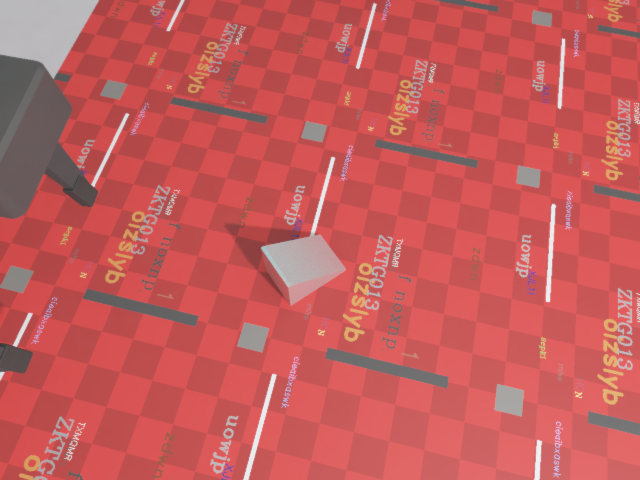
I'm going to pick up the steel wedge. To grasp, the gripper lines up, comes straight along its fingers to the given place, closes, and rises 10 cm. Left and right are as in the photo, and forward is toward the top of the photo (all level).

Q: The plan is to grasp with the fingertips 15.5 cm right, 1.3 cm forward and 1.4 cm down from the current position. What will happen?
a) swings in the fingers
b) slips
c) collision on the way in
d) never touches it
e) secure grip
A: d

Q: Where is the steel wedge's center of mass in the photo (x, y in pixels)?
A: [297, 268]
